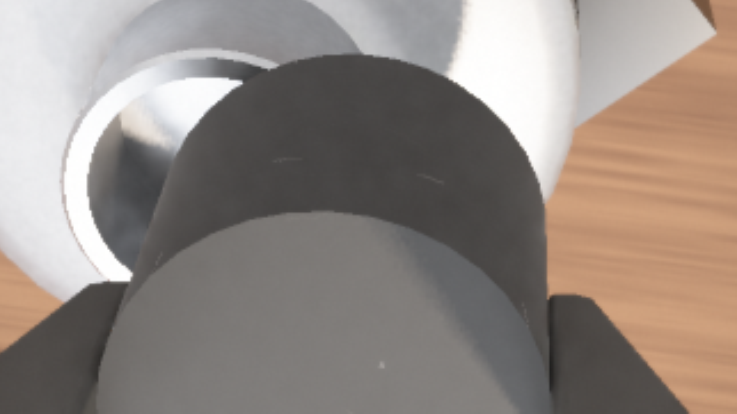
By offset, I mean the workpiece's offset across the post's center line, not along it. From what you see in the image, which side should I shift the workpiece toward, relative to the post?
The left
